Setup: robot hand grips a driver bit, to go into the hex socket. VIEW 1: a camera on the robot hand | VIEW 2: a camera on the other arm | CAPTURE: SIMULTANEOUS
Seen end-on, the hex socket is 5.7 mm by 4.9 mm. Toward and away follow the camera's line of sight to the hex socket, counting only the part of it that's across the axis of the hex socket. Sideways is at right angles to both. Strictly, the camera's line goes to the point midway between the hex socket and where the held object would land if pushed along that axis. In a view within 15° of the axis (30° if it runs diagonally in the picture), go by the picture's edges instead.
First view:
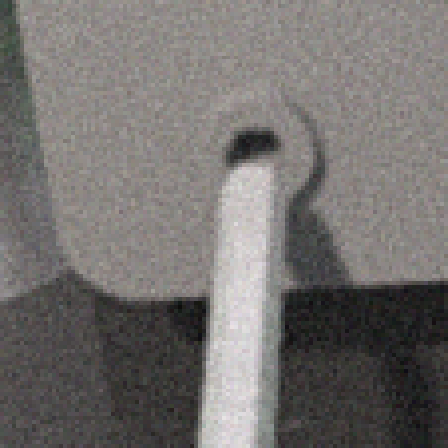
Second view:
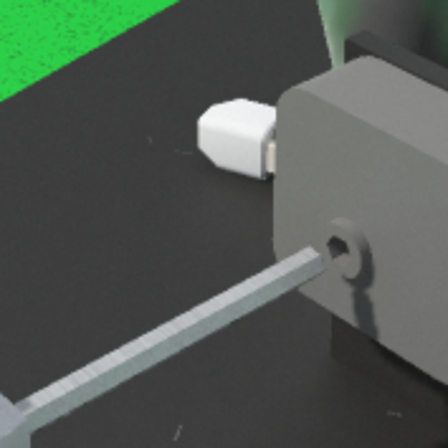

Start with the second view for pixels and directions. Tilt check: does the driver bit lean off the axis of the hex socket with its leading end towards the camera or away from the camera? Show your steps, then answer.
Leading end at (315, 260)
50 mm back along its center line: (46, 406)
If it were straight, that would be at (56, 404)
The difference has a component of 10.8 px away from the camera
At about 3.13 px/mm, that's 10.8 / 3.13 = 3.5 mm
Its back end leans asin(3.5 / 50) = 4° that way, so its leading end points towards the camera
Final answer: towards

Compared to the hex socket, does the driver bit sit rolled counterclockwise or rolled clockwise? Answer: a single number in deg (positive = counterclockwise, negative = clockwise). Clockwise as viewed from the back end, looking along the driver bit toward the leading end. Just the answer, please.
-5
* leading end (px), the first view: (255, 186)
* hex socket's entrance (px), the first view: (255, 156)
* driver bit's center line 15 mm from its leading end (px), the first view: (245, 312)
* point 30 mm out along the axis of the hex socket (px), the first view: (257, 397)
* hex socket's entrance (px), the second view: (339, 251)
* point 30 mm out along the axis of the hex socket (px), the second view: (197, 330)
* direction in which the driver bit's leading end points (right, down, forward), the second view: [0.74, -0.35, 0.57]
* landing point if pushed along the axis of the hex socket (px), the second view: (339, 247)
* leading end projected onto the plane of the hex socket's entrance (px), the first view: (255, 147)

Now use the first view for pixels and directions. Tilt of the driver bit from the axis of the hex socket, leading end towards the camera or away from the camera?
towards
